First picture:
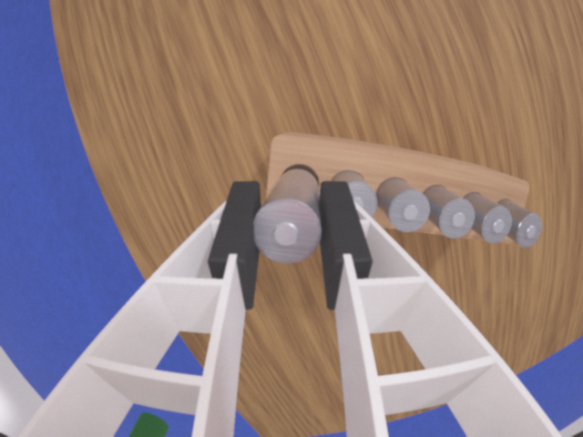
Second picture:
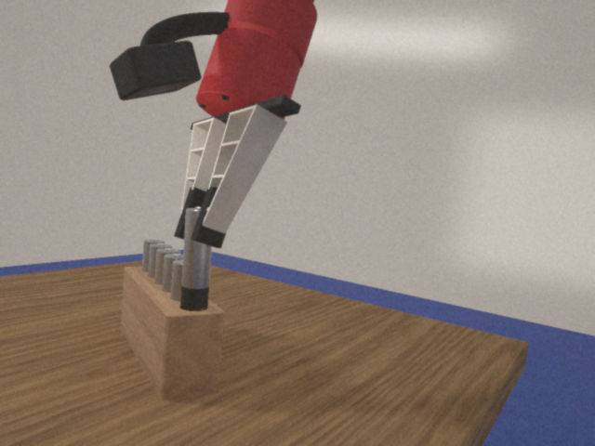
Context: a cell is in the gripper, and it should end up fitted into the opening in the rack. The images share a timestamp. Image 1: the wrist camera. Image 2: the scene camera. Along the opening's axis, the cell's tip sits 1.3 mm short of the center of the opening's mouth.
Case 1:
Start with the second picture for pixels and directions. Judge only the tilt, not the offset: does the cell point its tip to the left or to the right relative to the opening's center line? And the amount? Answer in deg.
0°
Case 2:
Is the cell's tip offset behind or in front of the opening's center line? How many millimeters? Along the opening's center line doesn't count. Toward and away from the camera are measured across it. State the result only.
0.2 mm in front
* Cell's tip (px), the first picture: (299,183)
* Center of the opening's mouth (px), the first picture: (299,183)
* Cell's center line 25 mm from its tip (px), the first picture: (295,196)
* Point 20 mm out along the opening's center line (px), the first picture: (297,192)
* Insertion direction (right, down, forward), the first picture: [0.08, -0.33, 0.94]
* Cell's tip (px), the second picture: (194,305)
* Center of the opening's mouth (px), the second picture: (193,307)
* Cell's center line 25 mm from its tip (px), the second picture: (196,269)
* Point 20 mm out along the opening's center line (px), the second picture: (195,278)
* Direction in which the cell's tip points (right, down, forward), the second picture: [-0.08, 0.99, 0.11]
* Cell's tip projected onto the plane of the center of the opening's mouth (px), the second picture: (194,307)
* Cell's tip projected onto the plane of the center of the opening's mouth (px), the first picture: (299,183)
